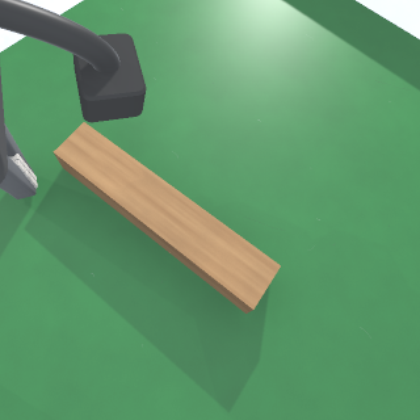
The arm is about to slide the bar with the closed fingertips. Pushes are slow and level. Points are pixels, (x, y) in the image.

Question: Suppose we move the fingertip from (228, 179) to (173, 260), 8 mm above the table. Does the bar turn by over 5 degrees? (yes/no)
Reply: yes
